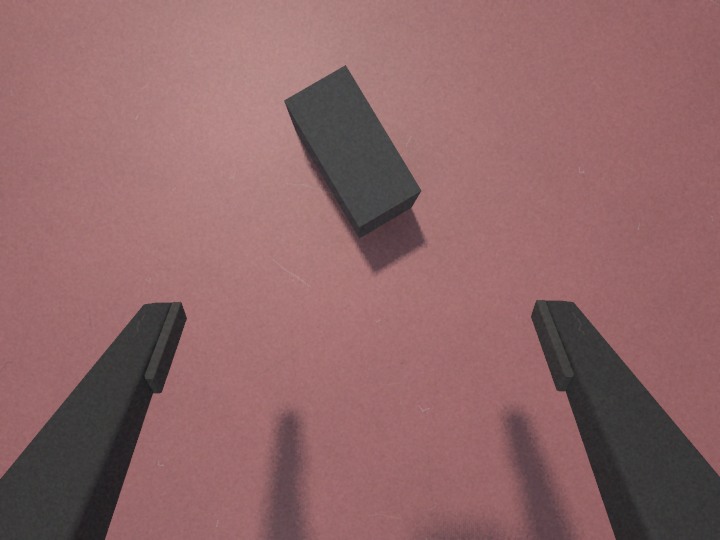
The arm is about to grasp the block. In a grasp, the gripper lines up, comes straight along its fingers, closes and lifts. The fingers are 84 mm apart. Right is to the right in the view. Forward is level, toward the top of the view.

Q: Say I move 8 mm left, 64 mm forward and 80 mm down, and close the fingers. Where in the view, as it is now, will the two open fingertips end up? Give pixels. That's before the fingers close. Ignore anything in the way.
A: [234, 146] and [441, 145]

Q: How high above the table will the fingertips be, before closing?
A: 18 mm

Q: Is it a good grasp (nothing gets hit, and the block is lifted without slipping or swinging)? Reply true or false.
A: true
